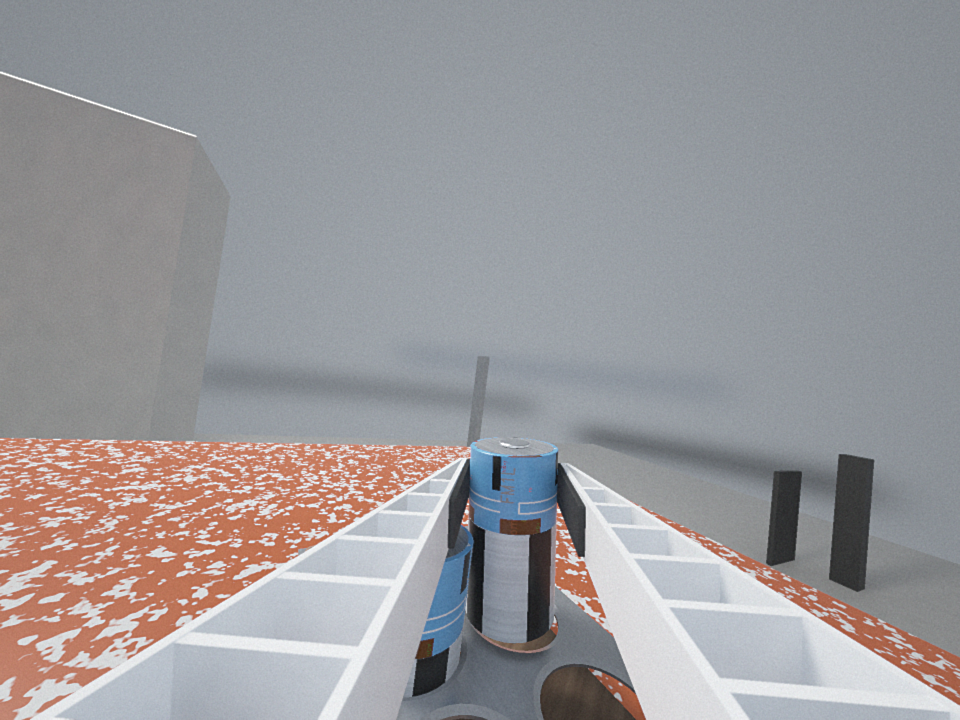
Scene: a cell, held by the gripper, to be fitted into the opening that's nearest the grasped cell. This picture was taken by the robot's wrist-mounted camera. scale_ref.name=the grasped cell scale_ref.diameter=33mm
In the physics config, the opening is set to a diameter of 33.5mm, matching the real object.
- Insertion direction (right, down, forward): [-0.12, 0.99, -0.04]
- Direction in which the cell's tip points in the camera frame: [-0.03, 1.00, -0.03]
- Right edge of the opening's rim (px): (558, 622)
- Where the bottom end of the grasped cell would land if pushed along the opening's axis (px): (508, 616)
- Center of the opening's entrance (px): (514, 612)
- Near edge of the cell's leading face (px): (505, 643)
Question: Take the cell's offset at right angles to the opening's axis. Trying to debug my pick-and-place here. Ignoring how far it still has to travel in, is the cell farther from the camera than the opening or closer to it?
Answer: Closer
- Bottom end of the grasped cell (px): (509, 608)
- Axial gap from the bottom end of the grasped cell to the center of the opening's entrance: 2.6 mm
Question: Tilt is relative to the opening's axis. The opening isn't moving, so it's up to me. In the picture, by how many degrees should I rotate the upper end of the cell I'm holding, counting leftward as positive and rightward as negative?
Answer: -5.0°
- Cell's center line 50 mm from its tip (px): (513, 474)
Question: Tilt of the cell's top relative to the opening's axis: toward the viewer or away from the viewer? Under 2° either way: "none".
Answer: none
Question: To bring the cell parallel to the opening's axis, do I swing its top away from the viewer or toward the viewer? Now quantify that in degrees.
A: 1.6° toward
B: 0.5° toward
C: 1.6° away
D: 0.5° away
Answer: C
